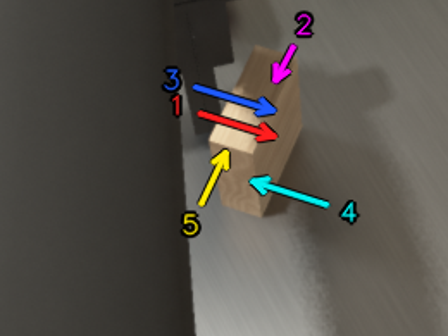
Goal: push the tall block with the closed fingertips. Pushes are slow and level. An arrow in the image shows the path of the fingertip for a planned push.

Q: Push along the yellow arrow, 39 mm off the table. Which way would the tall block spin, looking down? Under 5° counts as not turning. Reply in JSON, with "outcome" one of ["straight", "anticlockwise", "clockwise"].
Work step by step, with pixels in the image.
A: The push goes from (201, 203) to (225, 152).
In the image, it goes mostly up.
The center of mass is at (258, 133). Projected to the push's height, it's at (257, 128).
The push's line passes left of the center of mass.
Pushing up, left of the center of mass, turns it clockwise.
Answer: {"outcome": "clockwise"}
